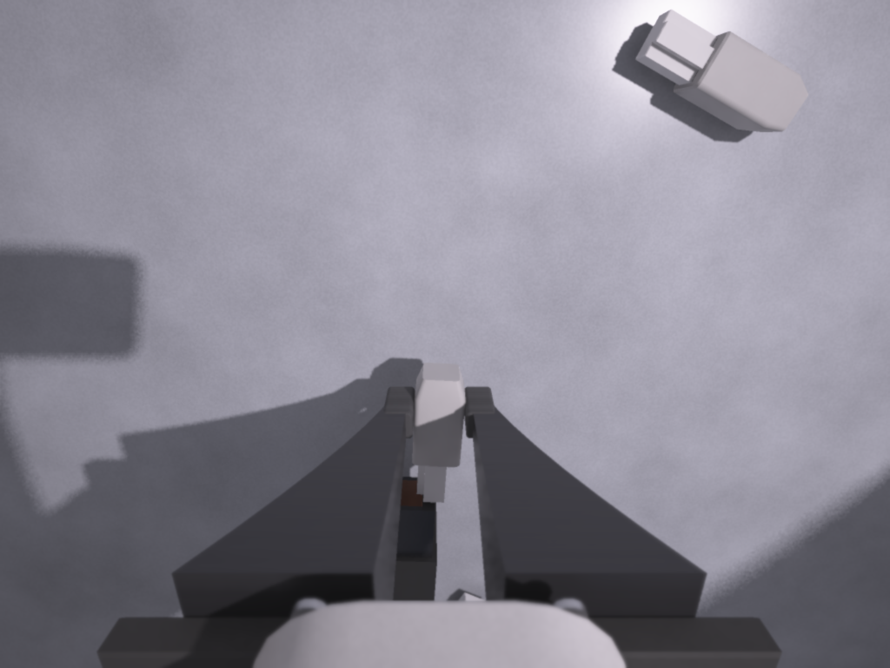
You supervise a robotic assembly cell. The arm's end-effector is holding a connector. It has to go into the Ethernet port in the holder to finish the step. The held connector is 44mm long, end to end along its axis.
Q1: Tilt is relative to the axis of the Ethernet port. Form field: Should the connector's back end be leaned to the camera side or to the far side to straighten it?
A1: The back end should be leaned 1.9° to the far side.
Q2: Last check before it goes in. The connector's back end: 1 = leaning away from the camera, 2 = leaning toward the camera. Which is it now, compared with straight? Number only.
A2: 2
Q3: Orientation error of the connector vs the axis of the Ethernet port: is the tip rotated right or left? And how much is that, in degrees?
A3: 0.1° right
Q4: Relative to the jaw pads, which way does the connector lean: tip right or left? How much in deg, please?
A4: 3.1° left
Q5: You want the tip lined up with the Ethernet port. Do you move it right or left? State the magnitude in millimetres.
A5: 7.3 mm left
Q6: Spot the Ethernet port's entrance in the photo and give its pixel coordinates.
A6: (411, 492)
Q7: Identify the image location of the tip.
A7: (433, 489)
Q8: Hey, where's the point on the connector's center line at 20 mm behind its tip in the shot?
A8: (437, 439)
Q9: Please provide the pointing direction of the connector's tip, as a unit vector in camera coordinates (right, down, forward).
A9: [-0.05, 0.92, 0.39]
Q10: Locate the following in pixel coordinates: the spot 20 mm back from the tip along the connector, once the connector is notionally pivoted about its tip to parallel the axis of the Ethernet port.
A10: (437, 438)
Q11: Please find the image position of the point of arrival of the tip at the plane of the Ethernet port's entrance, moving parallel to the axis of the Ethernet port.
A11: (433, 493)
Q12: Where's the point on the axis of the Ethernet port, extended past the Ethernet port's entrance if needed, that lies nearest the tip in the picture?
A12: (411, 489)
